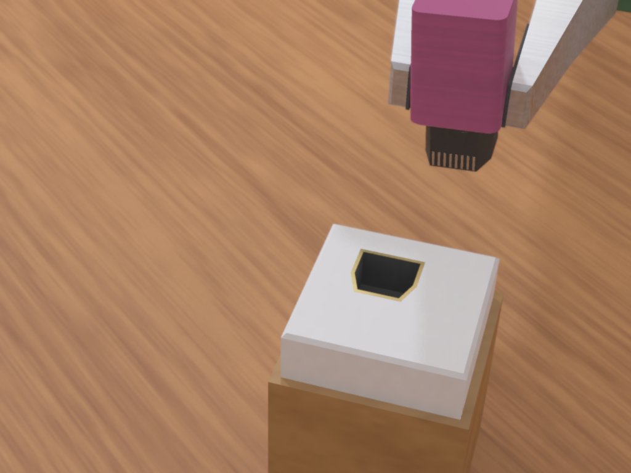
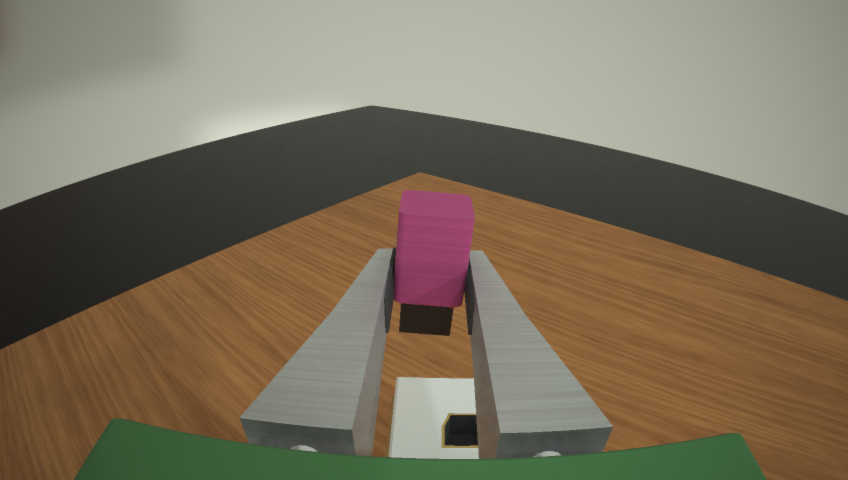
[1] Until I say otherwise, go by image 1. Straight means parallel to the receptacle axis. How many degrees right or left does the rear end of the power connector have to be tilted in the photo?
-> 4.0° right.
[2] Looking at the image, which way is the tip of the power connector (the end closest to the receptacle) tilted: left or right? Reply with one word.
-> right
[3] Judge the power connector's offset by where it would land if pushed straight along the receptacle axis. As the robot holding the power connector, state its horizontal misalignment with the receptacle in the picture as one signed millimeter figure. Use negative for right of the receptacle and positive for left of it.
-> -14 mm
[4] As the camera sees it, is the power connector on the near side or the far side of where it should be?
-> the near side
